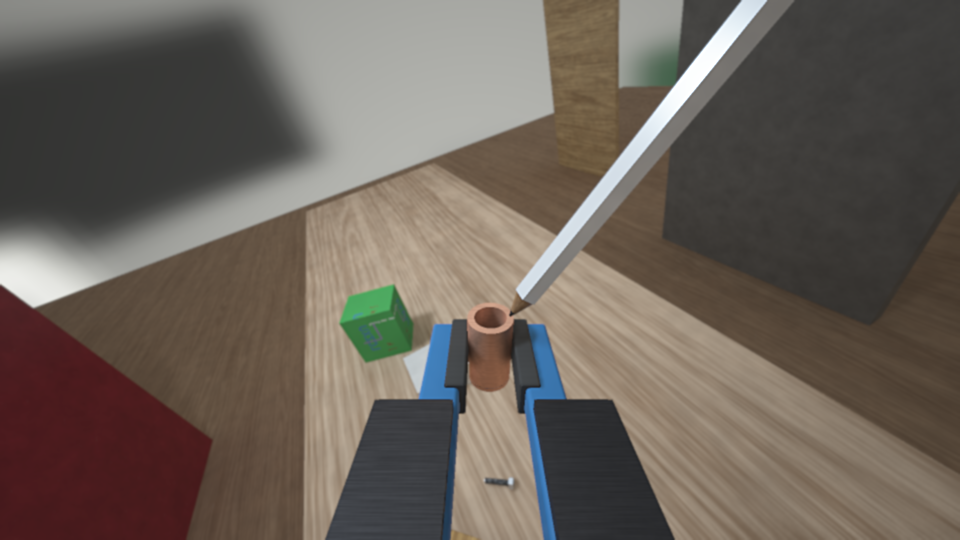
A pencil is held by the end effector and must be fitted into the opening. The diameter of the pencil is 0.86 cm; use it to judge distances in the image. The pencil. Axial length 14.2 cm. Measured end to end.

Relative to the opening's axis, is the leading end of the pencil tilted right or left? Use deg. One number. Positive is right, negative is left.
-28.9

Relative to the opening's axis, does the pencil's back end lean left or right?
Right

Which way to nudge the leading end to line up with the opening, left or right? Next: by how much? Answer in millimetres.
6.7 mm left

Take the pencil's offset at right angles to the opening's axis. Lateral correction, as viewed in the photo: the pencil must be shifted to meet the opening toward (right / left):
Left

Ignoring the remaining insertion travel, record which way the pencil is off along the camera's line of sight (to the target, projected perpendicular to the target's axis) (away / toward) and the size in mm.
Toward, 5.9 mm
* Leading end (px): [510, 315]
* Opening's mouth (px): [490, 317]
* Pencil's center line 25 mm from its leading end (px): [554, 261]
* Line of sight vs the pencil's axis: 56.2°
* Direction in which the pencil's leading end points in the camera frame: [-0.48, 0.71, 0.51]

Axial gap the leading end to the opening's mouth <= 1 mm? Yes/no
No
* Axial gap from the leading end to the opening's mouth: 6.3 mm
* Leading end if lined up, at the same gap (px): [490, 303]
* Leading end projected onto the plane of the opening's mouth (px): [509, 329]
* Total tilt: 28.9°
